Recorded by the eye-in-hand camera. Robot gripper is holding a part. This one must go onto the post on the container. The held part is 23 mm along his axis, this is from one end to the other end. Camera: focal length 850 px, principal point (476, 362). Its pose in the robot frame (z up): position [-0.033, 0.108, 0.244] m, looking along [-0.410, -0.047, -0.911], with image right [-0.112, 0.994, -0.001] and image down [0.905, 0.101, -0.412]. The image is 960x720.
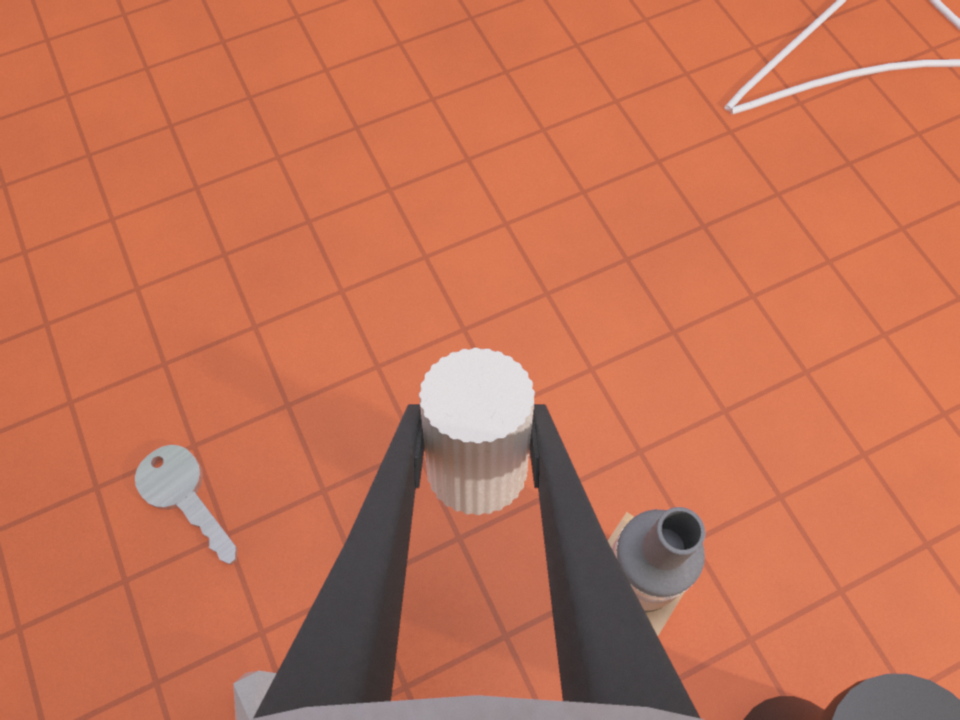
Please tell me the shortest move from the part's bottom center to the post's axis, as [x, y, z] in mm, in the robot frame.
[-4.9, 44.2, 0.0]

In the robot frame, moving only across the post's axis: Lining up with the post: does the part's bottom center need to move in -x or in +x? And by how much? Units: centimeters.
-x, 0.49 cm

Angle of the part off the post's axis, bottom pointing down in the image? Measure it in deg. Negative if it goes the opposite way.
+12.2

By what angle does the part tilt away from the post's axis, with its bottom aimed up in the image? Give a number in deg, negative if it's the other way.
-12.2

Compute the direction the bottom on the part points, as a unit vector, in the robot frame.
[0.21, 0.02, -0.98]

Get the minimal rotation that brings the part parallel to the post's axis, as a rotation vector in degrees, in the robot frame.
[-1, 12, 0]

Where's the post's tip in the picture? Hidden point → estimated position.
(681, 530)

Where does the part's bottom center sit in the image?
(476, 469)

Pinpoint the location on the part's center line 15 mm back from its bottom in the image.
(476, 421)

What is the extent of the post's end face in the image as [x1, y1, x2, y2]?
[657, 506, 705, 554]

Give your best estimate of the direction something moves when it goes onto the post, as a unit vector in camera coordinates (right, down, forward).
[0.00, 0.41, 0.91]

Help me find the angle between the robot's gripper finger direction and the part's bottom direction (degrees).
56.8°

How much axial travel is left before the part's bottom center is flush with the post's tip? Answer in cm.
4.43 cm

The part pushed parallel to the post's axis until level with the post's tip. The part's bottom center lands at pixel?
(477, 530)

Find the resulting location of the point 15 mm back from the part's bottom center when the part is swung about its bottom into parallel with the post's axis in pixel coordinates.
(476, 440)

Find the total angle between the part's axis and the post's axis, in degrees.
12.2°
